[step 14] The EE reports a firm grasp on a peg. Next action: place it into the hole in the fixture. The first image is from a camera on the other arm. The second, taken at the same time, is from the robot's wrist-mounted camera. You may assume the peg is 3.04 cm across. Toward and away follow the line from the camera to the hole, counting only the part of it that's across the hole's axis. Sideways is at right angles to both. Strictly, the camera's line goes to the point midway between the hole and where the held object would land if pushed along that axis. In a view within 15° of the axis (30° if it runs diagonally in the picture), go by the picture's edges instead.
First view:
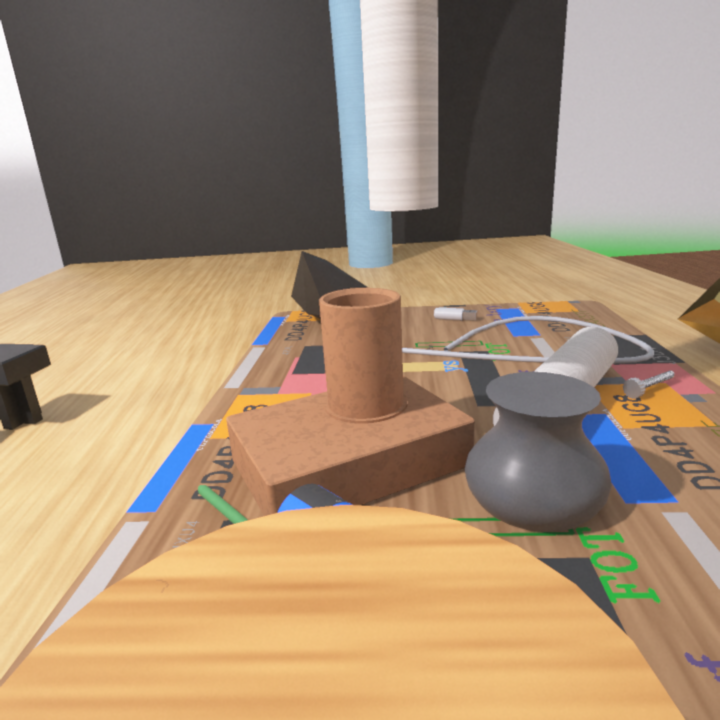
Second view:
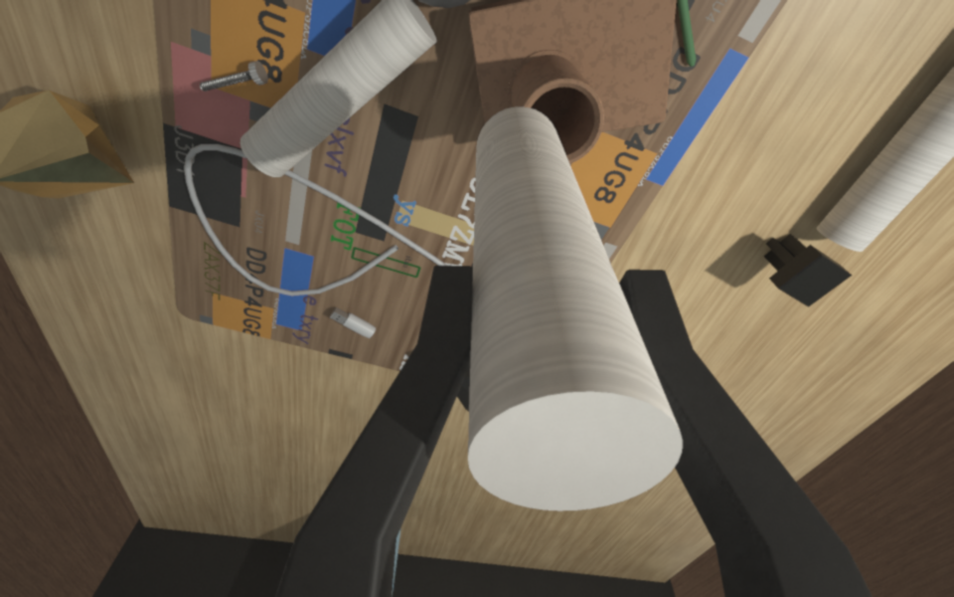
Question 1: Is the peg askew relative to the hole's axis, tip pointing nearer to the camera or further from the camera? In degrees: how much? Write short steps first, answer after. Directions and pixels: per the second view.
Tip at [517, 149]
50 mm back along its center line: [528, 213]
If it were straight, that would be at [528, 213]
The difference has a component of 0.0 px further from the camera
At about 3.17 px/mm, that's 0.0 / 3.17 = 0.0 mm
Its tail end leans asin(0.0 / 50) = 0° that way
Final answer: 0°

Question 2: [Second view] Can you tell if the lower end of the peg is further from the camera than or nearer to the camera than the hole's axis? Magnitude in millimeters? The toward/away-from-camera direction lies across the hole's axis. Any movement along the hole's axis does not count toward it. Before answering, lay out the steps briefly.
The second view: tip at [517, 149], hole at [560, 125]
The first view: tip at [404, 207], hole at [360, 296]
Let g be the gap along the axis, d the offset away from the second view's camera, and s the offset to the right in the second view
s ≈ -19.2 mm
In the second view it looks 0.1 mm out along the axis: 0.33 g + 0.93 d + 0.13 s = 0.1
In the first view it looks 38.7 mm out along the axis: 0.97 g + 0.19 d - 0.15 s = 38.7
Solving: g = 39.1 mm, d = -11.1 mm
Final answer: 11.1 mm nearer

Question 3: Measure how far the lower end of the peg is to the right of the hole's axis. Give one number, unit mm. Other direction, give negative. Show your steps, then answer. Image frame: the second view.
Tip at [517, 149], hole at [560, 125]
Gap along the axis ≈ 39.0 mm
Pushed straight in, it lands at [511, 118]
Its miss has a component of 44.9 px to the left
Scale that way ≈ 2.34 px/mm
Offset = 44.9 / 2.34 = 19.2 mm
Final answer: -19.2

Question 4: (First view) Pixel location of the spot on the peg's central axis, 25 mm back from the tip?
[402, 146]

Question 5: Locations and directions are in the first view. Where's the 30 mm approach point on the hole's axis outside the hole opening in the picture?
[356, 231]

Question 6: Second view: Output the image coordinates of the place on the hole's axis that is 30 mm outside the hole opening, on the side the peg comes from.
[571, 149]

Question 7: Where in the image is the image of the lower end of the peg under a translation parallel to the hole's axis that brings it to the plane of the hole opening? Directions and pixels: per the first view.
[406, 292]

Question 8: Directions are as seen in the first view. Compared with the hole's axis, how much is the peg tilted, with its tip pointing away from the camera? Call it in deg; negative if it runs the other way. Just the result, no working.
0

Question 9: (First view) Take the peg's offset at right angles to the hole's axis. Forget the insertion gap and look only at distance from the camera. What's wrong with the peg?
Too far from the camera.

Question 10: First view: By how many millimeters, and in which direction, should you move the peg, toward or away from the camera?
4.3 mm toward the camera

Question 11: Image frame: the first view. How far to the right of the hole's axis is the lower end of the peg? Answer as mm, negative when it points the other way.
21.8
